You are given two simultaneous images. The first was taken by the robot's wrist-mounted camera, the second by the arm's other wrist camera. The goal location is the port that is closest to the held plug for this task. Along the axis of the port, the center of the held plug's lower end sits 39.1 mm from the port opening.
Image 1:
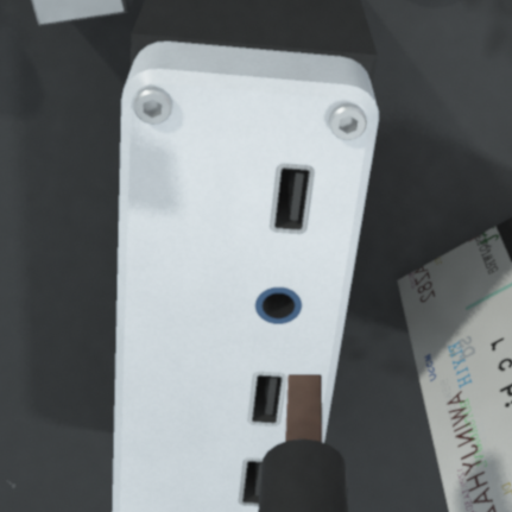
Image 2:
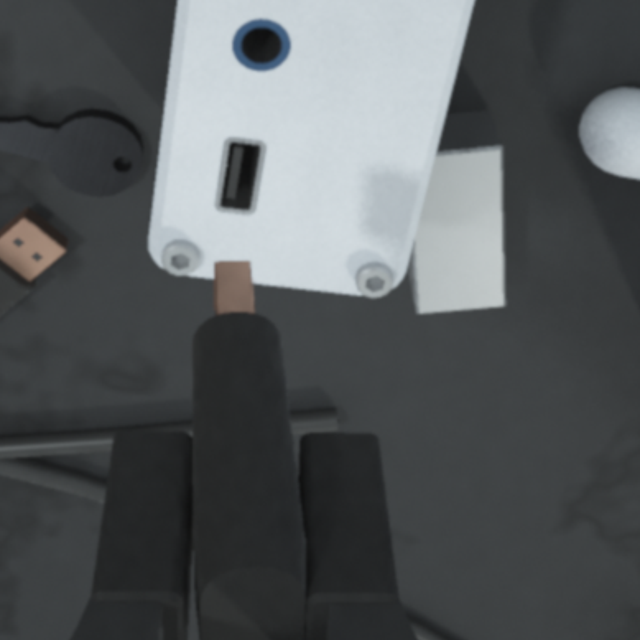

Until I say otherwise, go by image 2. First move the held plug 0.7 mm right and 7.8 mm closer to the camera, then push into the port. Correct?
Not yet. That move goes the wrong way. Tilt the held plug's rear end 3° left, pivoting on its tip. Roll it 8° clockwise, as seen from its rear end. Shift the held plug 0.7 mm right and 7.8 mm farther from the camera. Then slide it straight in.
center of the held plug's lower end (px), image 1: [305, 405]
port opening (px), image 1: [291, 199]
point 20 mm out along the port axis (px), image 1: [295, 271]
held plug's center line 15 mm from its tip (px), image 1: [303, 504]
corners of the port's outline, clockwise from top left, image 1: [281, 167], [310, 169], [302, 230], [274, 228]
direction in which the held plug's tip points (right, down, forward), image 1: [0.04, -0.44, 0.89]
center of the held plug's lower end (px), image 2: [232, 299]
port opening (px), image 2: [240, 176]
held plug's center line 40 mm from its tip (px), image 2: [249, 571]
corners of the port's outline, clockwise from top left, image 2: [229, 141], [261, 144], [250, 210], [219, 207]
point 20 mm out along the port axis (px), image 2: [238, 255]
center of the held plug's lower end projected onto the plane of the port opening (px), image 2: [236, 134]
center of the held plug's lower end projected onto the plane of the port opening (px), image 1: [296, 236]
